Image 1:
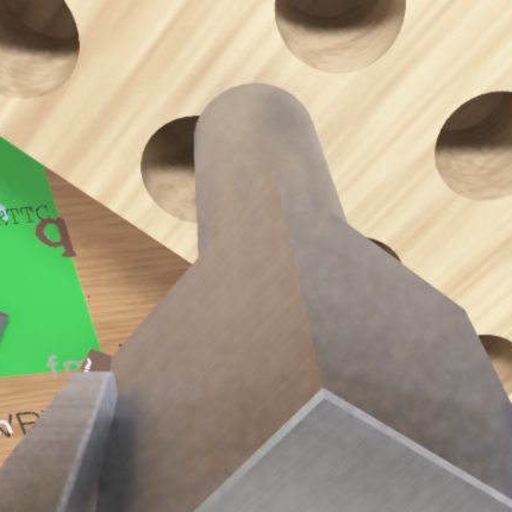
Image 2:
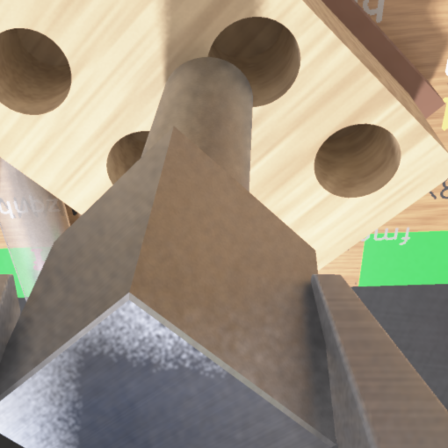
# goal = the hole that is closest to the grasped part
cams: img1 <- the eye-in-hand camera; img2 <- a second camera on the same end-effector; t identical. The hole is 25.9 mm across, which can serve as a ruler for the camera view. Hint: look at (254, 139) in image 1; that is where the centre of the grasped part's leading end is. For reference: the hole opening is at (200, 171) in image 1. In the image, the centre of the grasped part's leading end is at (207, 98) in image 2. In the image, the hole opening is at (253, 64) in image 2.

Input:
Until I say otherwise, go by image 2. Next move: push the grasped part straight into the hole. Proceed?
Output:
Not yet. Tilt the grasped part's tail end 5° right, pivoting on its leading end. Move the grasped part 14 mm right and 7 mm closer to the camera. Then push it straight in.
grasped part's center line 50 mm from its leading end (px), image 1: (278, 263)
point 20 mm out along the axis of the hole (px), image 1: (194, 216)
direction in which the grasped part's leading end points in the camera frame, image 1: [-0.14, -0.58, 0.80]
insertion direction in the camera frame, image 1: [-0.05, -0.59, 0.80]
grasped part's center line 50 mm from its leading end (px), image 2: (190, 193)
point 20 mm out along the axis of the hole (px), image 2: (258, 93)
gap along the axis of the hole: 4 mm
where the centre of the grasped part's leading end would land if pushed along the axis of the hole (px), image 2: (207, 93)
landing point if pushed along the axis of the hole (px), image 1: (254, 132)

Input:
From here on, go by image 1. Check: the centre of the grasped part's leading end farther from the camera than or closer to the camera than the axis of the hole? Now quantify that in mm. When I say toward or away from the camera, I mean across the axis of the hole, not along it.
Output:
closer, 11 mm

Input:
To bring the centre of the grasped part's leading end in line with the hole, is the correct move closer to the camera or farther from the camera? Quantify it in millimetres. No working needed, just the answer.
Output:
farther, 11 mm

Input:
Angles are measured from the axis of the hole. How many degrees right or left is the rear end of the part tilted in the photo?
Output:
5° right.
